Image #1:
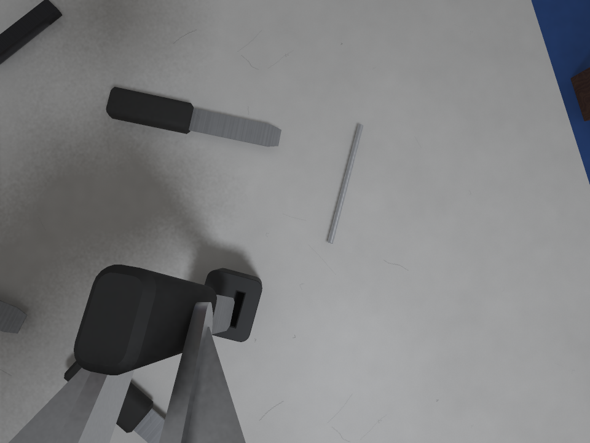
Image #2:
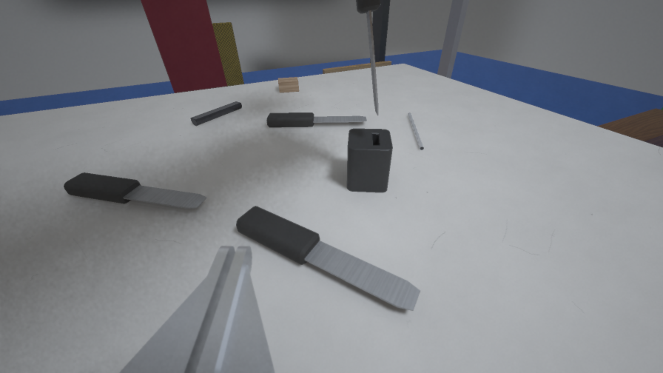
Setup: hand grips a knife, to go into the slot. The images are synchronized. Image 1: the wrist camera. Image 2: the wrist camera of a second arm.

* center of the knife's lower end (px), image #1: (231, 313)
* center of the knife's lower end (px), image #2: (376, 113)
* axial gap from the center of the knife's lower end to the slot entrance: 21.6 mm
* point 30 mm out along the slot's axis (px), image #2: (379, 103)
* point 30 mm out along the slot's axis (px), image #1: (232, 317)

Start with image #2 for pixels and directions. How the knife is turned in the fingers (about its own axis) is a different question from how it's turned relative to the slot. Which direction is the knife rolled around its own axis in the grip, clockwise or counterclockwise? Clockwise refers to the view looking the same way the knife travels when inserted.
clockwise
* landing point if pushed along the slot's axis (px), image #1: (234, 308)
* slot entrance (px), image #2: (375, 138)

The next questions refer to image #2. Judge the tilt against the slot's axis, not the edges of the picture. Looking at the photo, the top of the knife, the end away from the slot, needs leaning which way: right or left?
right

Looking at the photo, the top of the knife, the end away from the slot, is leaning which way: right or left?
left
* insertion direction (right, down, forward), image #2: [0.02, 0.81, 0.59]

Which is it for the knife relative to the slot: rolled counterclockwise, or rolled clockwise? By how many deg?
counterclockwise, 5°
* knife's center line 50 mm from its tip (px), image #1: (208, 314)

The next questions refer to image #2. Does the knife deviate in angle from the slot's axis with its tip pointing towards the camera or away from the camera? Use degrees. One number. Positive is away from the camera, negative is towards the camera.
-6

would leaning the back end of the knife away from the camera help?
no

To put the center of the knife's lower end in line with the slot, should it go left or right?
right
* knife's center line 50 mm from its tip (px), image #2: (371, 41)
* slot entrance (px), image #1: (235, 309)
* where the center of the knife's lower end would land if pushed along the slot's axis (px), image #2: (374, 138)
